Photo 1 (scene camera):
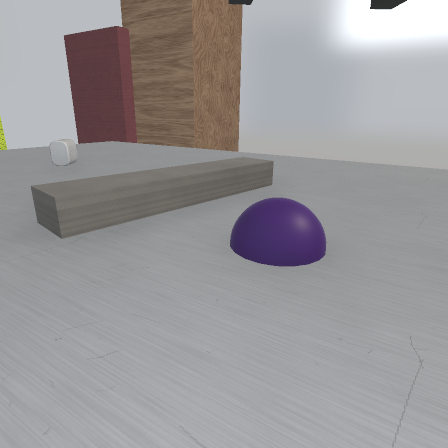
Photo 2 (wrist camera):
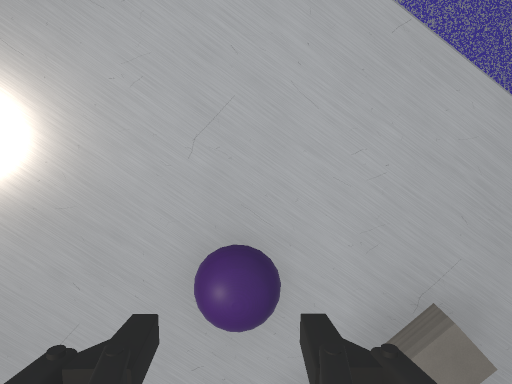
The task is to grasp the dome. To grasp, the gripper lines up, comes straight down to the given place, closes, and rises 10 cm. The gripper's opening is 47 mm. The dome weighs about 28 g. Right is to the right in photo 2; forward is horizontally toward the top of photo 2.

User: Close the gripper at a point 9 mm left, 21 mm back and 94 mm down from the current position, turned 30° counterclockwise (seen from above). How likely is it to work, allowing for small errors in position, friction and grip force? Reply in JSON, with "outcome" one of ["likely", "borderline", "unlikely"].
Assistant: {"outcome": "unlikely"}
